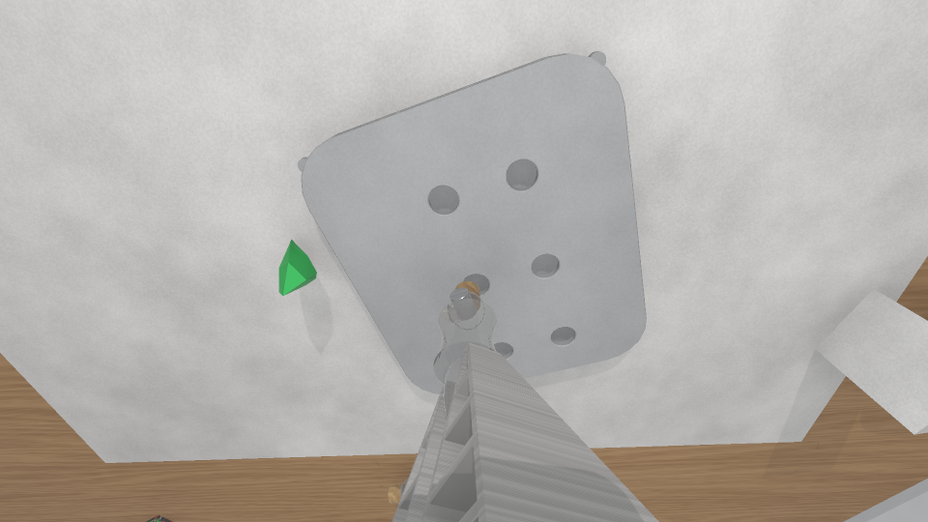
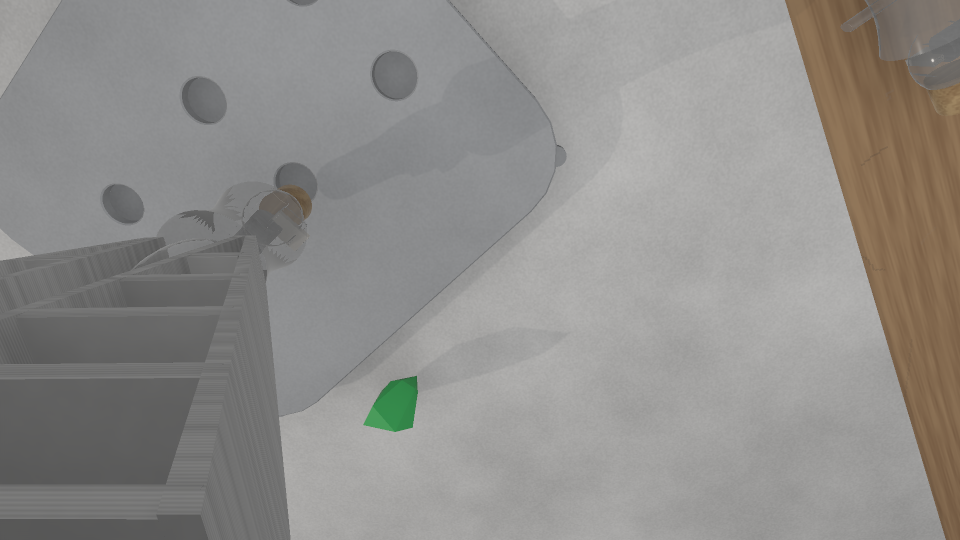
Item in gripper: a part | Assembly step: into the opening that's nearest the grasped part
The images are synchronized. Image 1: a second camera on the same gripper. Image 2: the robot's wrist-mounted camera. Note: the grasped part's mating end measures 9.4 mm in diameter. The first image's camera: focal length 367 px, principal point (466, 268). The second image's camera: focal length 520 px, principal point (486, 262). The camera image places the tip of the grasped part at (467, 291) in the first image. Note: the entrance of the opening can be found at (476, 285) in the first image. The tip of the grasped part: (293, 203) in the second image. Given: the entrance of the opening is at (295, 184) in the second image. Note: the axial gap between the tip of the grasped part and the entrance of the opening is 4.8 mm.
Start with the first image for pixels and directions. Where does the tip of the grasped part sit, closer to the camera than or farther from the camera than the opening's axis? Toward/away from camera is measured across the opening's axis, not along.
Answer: closer
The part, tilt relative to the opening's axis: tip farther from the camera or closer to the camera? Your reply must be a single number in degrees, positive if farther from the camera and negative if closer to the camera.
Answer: 0
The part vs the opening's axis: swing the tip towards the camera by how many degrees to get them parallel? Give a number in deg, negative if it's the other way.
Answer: 0
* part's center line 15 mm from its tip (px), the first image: (467, 315)
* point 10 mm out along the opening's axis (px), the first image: (476, 301)
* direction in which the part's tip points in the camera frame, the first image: [0.00, -0.51, 0.86]
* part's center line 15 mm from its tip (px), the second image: (267, 222)
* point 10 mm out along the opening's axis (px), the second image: (279, 194)
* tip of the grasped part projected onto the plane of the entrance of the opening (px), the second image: (300, 197)
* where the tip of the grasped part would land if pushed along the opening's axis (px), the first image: (467, 284)
